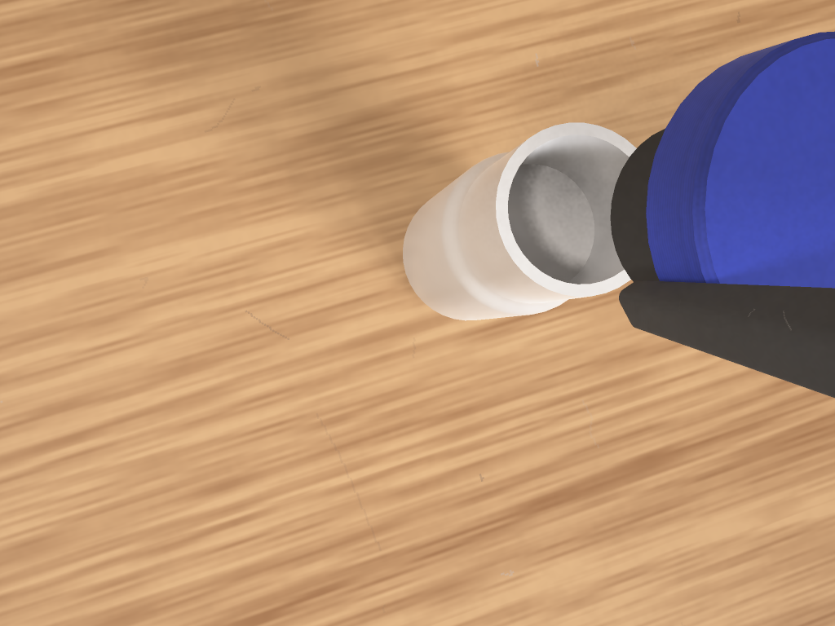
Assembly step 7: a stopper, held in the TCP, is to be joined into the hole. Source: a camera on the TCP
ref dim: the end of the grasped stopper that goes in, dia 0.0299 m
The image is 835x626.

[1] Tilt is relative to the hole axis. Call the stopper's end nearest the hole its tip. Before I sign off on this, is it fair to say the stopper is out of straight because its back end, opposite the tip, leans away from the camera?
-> Yes
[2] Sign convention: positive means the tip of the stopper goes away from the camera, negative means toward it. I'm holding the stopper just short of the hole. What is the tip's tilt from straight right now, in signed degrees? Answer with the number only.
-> -5
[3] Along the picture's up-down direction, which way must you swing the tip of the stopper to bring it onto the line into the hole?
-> Downward
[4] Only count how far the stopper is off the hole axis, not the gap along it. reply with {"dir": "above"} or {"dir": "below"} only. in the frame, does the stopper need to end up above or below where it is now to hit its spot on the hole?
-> {"dir": "above"}
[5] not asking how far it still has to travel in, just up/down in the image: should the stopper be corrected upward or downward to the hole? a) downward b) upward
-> b
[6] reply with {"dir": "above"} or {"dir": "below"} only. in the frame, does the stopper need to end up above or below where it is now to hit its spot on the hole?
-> {"dir": "above"}
